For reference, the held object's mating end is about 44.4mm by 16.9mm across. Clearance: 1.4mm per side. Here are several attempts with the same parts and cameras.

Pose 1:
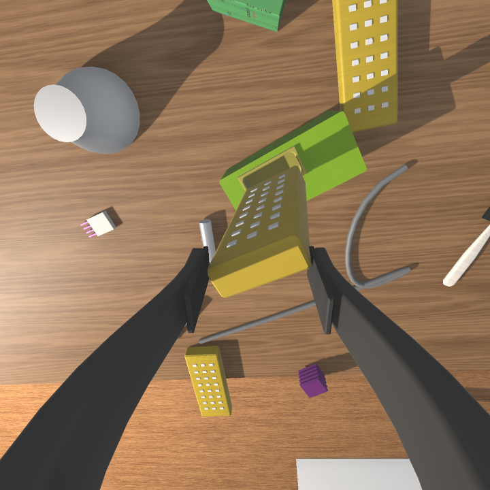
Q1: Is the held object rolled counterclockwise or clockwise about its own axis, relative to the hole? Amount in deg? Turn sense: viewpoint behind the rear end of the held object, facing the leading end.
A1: 1° clockwise
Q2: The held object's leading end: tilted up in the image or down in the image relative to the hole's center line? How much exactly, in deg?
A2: 3° up
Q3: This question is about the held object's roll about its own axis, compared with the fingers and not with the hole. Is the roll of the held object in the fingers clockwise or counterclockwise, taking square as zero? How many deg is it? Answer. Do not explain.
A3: 27° counterclockwise
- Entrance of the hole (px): (272, 175)

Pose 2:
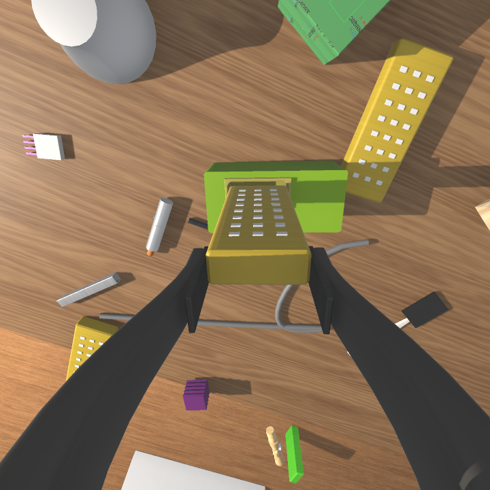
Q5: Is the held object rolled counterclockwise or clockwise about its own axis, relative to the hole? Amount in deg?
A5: 0°
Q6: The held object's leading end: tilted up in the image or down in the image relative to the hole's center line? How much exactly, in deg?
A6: 0°
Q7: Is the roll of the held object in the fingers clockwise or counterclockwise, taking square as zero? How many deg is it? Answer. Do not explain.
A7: 0°
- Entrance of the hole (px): (258, 194)
